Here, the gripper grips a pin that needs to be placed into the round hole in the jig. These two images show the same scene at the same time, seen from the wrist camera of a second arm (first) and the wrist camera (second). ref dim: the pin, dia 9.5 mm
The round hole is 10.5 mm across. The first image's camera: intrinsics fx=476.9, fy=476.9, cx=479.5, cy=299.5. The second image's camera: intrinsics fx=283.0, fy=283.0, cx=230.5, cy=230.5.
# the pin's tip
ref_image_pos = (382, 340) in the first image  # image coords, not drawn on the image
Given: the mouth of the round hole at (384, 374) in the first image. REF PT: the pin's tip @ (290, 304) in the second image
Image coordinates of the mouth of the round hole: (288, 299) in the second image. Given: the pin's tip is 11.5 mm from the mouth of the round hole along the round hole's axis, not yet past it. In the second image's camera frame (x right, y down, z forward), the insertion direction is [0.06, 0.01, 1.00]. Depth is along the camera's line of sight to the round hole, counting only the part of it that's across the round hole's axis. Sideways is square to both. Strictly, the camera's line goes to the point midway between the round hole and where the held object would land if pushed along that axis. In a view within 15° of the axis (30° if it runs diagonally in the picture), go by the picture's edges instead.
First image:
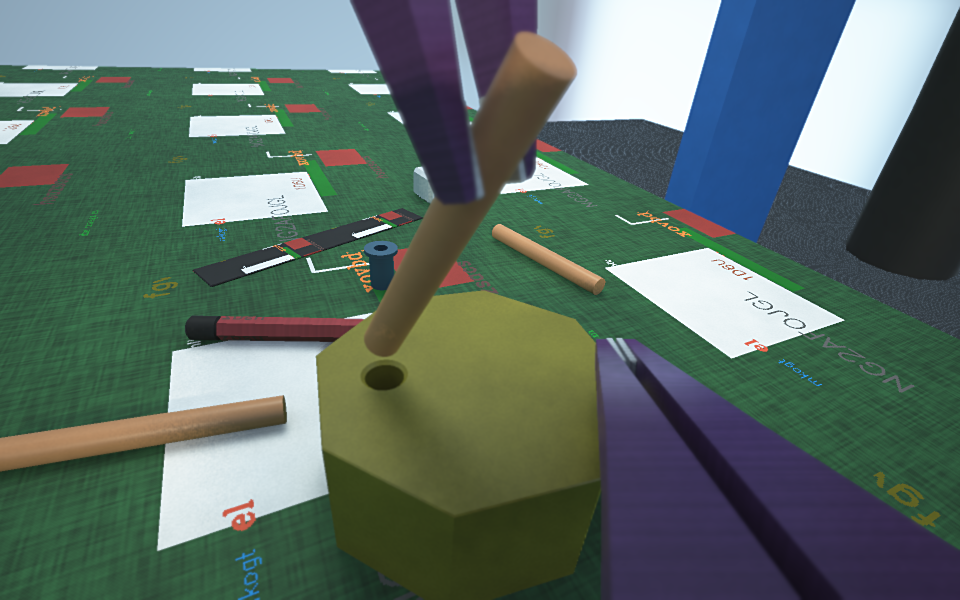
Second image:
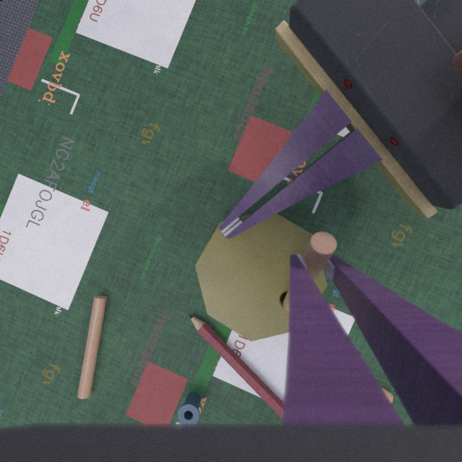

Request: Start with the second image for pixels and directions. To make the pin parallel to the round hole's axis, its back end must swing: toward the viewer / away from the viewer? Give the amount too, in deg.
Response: away, 25.6 degrees
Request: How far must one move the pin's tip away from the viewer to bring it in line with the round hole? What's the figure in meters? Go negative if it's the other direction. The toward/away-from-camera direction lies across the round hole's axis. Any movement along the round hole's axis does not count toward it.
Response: -0.0001
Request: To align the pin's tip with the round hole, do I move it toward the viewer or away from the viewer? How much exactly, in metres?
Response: toward, 0.0001 m
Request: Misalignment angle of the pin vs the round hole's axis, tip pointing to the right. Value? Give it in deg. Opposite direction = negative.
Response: -16.2
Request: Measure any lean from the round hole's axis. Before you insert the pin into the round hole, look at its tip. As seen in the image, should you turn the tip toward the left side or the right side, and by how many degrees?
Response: The right side, 16.2 degrees
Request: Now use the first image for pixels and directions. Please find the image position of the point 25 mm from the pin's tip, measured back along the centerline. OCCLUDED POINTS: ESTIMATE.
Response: (413, 286)
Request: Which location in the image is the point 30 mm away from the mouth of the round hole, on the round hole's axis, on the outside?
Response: (379, 277)
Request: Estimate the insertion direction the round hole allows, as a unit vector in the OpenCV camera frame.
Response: [-0.07, 0.85, 0.53]
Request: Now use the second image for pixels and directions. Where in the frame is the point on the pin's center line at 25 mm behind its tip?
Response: (297, 291)
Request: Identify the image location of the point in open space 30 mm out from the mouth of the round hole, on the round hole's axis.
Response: (296, 312)
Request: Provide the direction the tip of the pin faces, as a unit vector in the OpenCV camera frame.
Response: [0.03, 0.51, 0.86]
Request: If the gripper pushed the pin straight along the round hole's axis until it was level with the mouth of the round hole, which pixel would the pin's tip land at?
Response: (288, 299)
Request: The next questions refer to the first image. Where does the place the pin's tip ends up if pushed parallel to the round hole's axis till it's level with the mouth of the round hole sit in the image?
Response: (384, 374)
